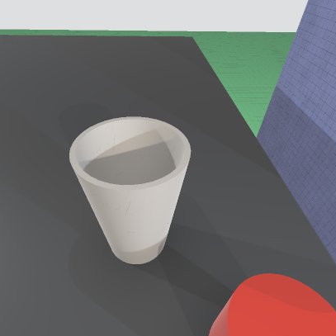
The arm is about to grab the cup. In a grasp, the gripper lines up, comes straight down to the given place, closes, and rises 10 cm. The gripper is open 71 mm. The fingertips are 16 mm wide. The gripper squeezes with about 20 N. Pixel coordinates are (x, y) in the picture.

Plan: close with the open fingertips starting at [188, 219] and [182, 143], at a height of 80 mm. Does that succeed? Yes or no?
No
